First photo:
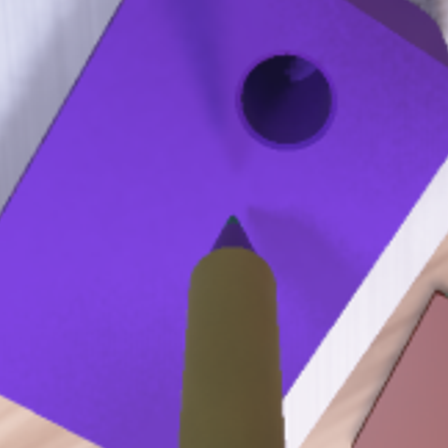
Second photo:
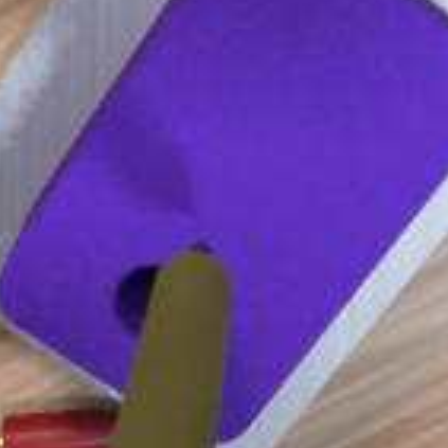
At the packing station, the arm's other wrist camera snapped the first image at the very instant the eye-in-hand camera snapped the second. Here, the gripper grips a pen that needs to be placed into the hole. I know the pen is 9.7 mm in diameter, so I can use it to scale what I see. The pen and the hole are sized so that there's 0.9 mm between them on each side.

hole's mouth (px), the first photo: [286, 101]
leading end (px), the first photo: [233, 218]
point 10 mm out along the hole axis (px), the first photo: [286, 122]
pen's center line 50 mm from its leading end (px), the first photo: [232, 398]
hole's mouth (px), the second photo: [153, 305]
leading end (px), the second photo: [202, 241]
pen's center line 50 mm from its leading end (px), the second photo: [179, 365]
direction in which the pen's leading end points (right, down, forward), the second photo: [0.10, -0.39, 0.92]
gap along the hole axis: 8.4 mm
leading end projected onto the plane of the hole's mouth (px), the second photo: [204, 224]
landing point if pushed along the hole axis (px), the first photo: [235, 197]
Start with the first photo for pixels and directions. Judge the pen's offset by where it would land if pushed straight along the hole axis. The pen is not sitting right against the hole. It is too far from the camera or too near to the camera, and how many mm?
Too far from the camera, by 13.1 mm.
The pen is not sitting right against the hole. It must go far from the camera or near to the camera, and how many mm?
Near to the camera, by 13.1 mm.
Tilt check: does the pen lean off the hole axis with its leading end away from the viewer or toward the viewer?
toward
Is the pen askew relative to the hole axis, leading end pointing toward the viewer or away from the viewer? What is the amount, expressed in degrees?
toward, 2°
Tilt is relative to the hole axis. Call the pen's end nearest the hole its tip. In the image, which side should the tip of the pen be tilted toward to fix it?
Right
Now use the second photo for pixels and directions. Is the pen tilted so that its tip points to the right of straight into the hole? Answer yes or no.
yes
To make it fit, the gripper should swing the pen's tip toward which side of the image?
Left
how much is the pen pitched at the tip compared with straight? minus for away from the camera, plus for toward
-2°
